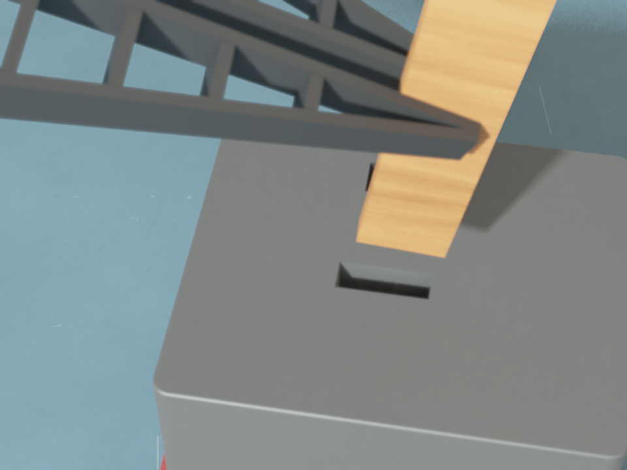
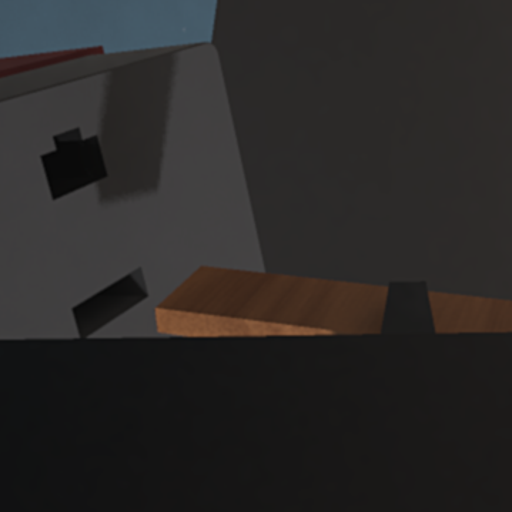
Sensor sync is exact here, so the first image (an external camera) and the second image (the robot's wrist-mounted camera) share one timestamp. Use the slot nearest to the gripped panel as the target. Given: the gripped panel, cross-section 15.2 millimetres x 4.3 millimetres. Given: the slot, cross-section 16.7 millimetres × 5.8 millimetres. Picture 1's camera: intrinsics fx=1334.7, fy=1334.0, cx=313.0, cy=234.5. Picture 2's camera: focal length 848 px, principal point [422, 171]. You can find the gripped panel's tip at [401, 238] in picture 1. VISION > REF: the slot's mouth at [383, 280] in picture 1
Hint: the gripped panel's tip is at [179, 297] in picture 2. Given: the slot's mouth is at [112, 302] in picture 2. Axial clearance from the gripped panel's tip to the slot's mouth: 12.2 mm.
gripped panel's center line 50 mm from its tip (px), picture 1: [464, 67]
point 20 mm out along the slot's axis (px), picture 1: [388, 207]
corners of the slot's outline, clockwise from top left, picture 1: [339, 261], [432, 273], [428, 299], [334, 287]
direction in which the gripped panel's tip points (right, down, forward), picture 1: [-0.12, 0.48, 0.87]
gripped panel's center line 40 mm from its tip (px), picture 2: [413, 326]
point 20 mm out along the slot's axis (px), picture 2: [208, 305]
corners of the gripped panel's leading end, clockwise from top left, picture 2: [153, 307], [200, 265], [202, 287], [156, 332]
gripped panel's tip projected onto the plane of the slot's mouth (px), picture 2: [122, 295]
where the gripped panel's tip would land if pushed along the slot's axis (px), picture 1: [397, 282]

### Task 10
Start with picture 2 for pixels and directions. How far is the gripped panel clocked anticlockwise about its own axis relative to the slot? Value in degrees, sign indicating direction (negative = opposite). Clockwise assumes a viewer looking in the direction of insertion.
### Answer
2

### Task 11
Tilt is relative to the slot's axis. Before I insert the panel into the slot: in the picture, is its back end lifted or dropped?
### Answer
Dropped

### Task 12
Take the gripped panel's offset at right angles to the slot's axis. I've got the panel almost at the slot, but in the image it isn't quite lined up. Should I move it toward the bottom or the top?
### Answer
bottom

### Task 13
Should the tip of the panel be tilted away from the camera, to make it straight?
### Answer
Yes

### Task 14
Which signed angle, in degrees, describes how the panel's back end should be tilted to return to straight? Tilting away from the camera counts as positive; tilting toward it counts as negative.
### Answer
-11°
